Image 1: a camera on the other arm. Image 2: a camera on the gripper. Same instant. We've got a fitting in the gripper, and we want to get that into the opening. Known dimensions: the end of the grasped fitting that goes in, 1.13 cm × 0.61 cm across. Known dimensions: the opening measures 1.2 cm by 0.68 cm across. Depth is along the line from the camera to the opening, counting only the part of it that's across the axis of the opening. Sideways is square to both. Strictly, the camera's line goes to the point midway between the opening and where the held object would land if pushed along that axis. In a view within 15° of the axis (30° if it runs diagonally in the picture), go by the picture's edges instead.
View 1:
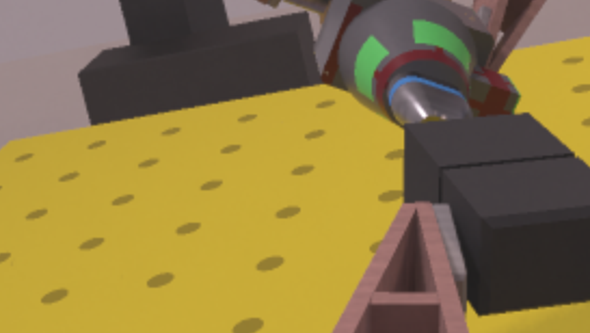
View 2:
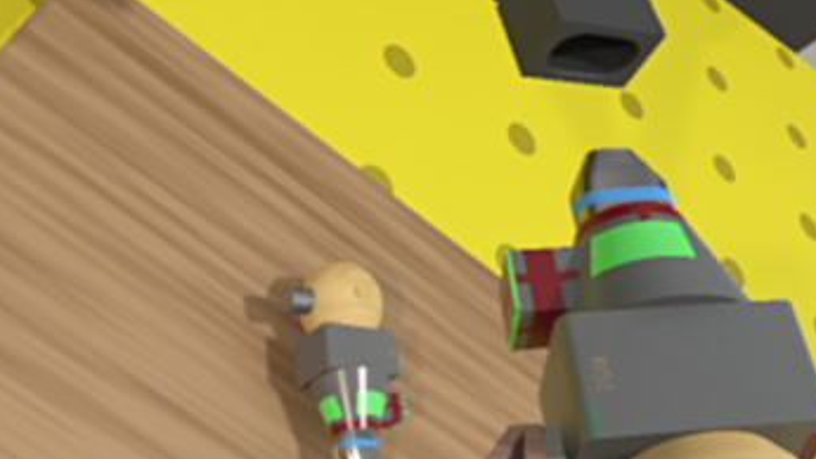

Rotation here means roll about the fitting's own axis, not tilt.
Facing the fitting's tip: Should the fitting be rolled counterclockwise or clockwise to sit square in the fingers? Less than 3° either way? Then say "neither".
Clockwise
